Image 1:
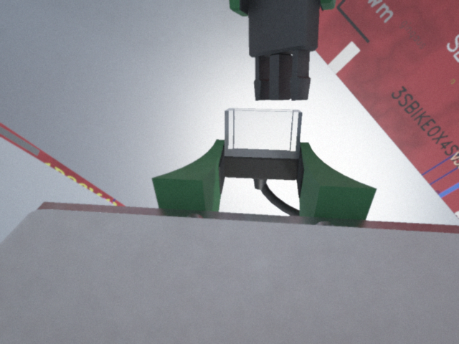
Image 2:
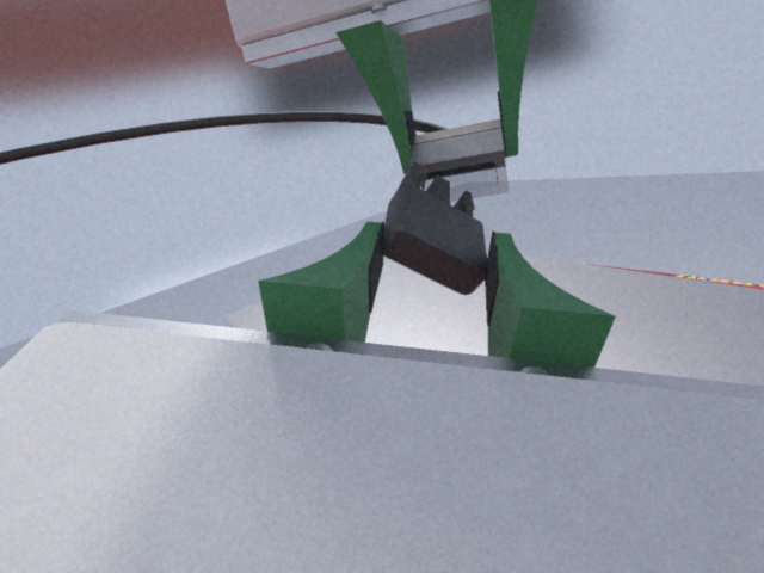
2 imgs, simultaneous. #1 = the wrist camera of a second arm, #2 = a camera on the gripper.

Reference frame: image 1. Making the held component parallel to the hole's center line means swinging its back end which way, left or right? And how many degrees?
right, 3 degrees

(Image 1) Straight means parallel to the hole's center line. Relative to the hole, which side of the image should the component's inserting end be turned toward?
Left

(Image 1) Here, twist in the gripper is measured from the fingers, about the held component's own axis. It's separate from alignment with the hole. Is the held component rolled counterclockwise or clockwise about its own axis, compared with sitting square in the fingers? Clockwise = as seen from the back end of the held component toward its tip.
clockwise

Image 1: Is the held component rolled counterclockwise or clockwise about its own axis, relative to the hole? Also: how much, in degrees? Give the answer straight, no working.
clockwise, 43 degrees

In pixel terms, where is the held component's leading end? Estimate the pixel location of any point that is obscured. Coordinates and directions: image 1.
(280, 100)

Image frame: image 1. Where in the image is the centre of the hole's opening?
(263, 109)

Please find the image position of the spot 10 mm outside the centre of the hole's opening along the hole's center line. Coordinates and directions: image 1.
(264, 83)

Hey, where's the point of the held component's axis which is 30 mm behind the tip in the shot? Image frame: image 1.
(281, 14)

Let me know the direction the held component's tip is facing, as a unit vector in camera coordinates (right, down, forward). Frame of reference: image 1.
[0.03, 0.96, 0.27]

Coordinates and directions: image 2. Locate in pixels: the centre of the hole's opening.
(458, 180)

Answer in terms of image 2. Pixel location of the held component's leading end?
(436, 187)

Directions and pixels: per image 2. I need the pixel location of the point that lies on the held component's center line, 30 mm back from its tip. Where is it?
(435, 242)

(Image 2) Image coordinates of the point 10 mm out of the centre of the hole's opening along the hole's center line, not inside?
(457, 195)

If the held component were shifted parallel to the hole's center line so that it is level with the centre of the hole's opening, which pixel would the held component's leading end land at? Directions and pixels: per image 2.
(437, 181)

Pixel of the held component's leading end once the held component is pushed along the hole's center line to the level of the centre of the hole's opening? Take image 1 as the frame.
(279, 110)
